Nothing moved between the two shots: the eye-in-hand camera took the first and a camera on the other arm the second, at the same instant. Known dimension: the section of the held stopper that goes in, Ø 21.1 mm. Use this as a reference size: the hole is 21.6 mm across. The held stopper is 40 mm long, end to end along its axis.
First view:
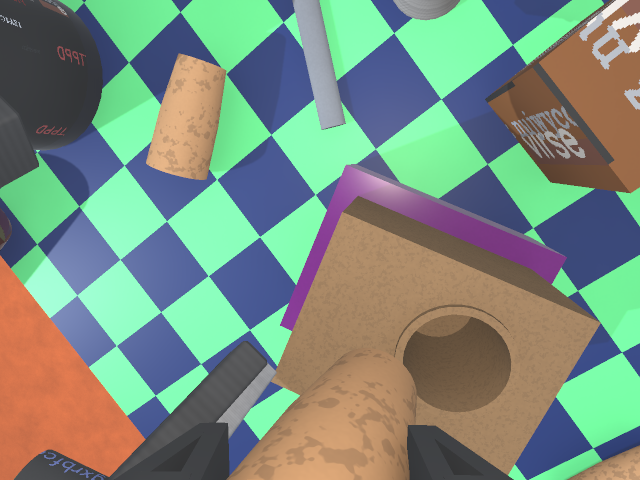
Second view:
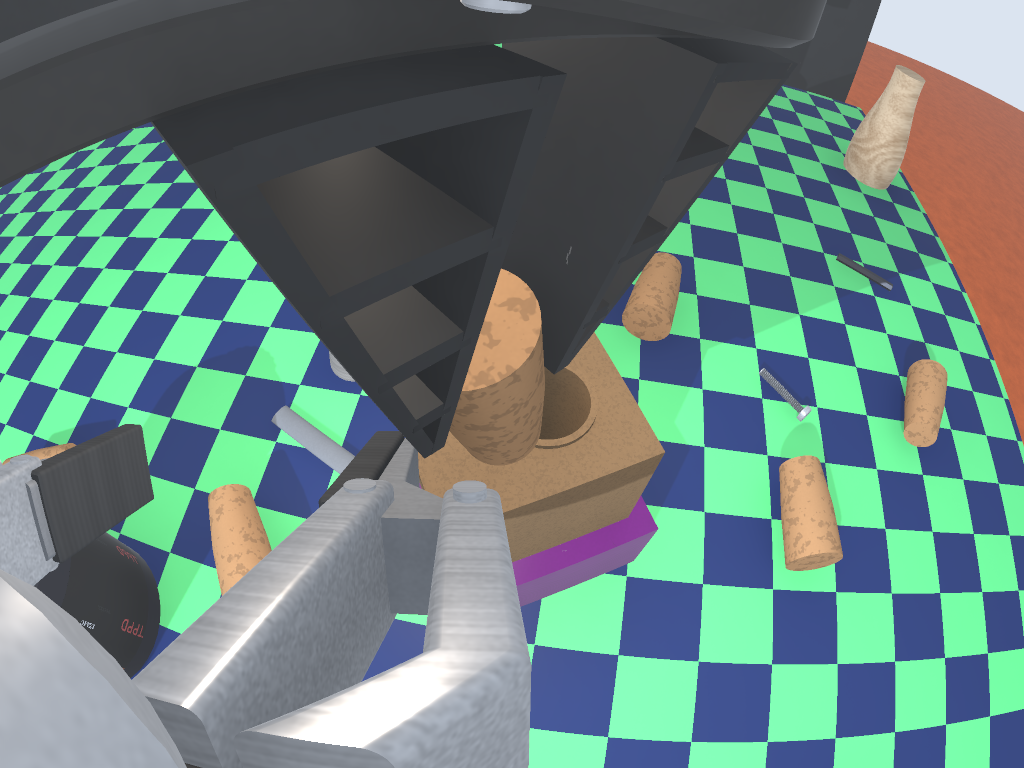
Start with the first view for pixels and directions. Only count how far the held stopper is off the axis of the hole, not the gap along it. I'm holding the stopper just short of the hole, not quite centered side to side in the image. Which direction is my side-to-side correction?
Rightward.
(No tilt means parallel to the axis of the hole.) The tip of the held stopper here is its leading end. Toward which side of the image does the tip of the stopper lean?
Right
